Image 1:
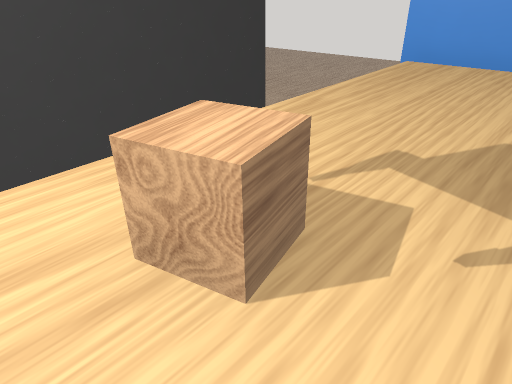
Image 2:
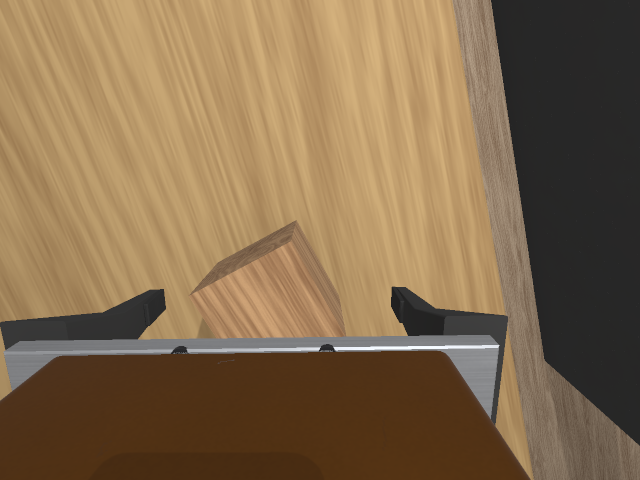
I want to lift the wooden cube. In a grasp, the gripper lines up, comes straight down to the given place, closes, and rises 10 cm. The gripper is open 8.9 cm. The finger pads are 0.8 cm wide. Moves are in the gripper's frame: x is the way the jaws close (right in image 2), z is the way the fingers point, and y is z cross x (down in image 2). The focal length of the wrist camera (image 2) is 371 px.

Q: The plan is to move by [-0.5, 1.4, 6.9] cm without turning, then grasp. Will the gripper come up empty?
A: Yes
